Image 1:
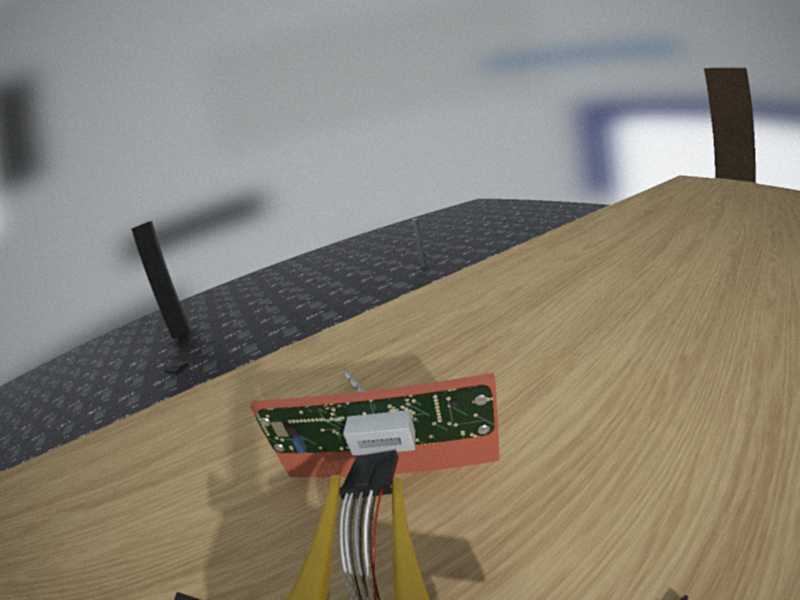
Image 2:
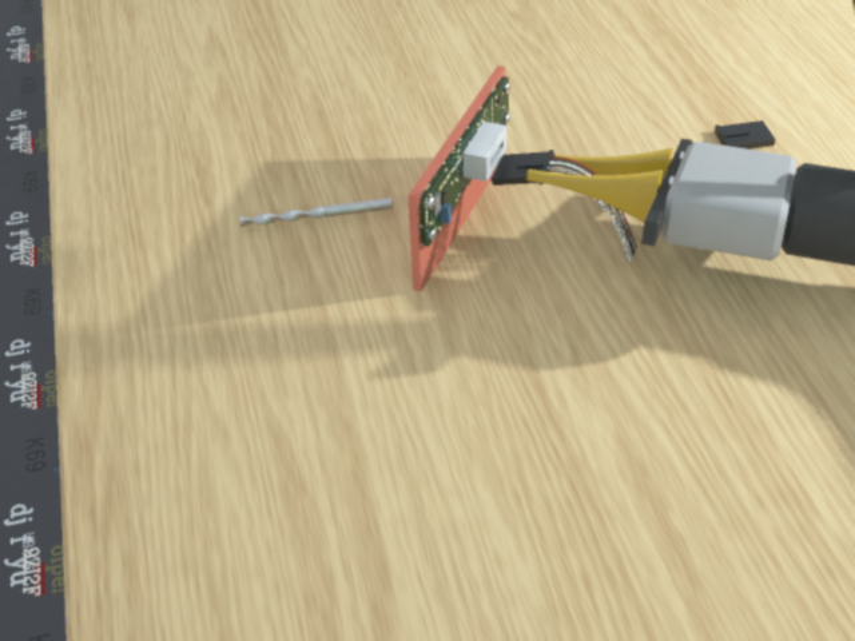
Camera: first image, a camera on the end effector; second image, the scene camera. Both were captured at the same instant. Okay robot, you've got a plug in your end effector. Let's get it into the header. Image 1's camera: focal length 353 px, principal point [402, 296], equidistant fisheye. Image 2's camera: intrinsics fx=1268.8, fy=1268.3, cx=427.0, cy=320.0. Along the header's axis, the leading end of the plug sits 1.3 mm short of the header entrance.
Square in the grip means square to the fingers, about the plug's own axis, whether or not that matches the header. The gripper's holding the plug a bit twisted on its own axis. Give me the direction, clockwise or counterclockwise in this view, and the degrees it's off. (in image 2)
Counterclockwise, 19°

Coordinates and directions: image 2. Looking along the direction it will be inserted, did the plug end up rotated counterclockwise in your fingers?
Yes

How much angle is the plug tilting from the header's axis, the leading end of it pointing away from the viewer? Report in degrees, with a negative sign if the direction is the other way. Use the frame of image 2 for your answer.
+12

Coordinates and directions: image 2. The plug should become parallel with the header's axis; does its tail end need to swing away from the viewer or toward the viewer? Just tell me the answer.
Away

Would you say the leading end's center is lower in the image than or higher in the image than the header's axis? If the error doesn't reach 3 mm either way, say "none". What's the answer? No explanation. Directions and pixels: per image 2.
Lower

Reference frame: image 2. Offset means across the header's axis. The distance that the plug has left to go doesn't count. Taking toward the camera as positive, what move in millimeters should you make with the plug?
2.4 mm

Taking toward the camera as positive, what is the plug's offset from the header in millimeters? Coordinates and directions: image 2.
-2.4 mm

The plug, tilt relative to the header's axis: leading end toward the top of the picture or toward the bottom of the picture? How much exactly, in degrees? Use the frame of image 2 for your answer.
Down, 13°

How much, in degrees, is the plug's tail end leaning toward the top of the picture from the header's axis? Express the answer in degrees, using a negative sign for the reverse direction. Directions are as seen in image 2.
+13

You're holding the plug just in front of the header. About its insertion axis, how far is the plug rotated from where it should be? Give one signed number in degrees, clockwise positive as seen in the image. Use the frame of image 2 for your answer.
-7°

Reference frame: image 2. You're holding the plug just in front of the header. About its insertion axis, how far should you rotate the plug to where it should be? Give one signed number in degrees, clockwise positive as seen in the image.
+7°
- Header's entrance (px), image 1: [379, 443]
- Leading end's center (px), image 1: [377, 456]
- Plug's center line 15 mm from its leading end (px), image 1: [370, 475]
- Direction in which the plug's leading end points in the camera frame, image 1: [0.12, -0.10, 0.99]
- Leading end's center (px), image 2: [497, 170]
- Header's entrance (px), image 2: [496, 153]
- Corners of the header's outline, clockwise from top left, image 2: [503, 138], [503, 147], [490, 168], [490, 160]
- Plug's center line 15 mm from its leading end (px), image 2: [525, 168]
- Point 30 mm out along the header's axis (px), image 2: [556, 165]
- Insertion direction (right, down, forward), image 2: [-0.93, -0.23, 0.30]
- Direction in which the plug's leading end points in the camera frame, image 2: [-0.86, -0.01, 0.51]
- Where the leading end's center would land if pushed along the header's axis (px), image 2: [495, 169]
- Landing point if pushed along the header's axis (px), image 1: [377, 454]
